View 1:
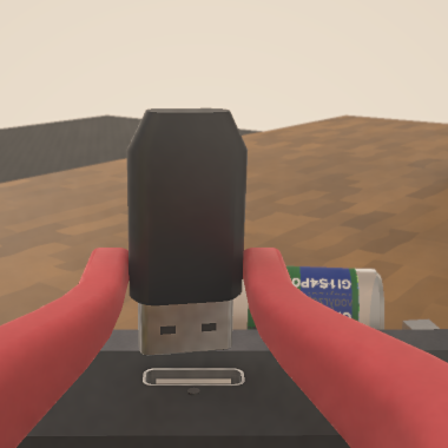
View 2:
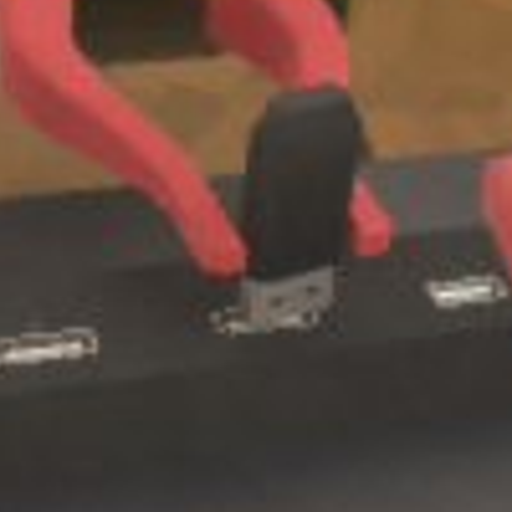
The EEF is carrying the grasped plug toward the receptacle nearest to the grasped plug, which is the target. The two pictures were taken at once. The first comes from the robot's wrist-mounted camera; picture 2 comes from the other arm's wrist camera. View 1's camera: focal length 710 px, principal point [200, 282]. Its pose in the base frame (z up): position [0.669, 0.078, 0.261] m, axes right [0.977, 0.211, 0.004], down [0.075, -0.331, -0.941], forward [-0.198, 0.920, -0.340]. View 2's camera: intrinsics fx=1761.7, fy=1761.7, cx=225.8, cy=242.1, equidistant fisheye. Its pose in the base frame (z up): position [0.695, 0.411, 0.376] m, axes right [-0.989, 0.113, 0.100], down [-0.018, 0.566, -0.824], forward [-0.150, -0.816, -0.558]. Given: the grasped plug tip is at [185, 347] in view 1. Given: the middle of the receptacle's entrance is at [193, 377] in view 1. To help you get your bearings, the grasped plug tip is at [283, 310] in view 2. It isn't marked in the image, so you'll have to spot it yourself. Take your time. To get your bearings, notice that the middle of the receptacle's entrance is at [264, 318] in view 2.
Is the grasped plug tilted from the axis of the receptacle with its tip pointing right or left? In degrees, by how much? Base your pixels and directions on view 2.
right, 1°

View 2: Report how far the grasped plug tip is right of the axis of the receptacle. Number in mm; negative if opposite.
+3

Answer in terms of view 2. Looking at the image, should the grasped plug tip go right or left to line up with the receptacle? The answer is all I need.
left

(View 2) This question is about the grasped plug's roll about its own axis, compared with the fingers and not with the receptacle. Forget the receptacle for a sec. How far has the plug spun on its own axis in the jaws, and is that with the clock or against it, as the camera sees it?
12 degrees against the clock

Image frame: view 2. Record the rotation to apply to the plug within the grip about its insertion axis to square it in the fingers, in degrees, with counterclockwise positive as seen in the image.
-12°

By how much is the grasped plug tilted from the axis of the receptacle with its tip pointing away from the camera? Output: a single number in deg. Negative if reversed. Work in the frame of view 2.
0

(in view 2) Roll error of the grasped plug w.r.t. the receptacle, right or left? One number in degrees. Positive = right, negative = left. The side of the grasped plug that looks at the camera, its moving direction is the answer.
+12

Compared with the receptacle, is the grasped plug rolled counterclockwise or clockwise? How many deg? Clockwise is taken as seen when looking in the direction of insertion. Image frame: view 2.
counterclockwise, 12°

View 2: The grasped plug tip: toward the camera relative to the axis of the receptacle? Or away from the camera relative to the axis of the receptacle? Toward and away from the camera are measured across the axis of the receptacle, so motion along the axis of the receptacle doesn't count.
toward

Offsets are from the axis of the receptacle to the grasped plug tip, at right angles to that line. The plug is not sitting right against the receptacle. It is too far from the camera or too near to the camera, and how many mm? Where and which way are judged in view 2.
Too near to the camera, by 3 mm.
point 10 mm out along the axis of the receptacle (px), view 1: [193, 322]
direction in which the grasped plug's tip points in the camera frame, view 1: [-0.02, 0.94, 0.34]
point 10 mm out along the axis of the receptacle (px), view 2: [271, 268]
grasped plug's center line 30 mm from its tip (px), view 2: [303, 152]
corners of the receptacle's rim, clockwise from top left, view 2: [213, 314], [304, 302], [316, 321], [223, 333]
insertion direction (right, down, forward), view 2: [-0.10, 0.82, 0.56]
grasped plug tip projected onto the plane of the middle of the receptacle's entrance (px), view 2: [280, 329]
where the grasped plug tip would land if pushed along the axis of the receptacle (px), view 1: [185, 367]

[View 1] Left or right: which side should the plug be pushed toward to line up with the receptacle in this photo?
right

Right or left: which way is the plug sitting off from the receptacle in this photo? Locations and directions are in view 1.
left
